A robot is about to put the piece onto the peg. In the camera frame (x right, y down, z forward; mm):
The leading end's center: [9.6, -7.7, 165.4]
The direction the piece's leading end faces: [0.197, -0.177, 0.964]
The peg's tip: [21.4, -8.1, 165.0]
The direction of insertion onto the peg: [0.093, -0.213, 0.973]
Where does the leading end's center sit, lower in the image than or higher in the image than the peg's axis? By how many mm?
0 mm
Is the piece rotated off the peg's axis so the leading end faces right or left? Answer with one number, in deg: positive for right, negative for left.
6
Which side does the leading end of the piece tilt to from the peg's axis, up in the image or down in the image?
Down
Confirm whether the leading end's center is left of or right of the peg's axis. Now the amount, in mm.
Left, 12 mm
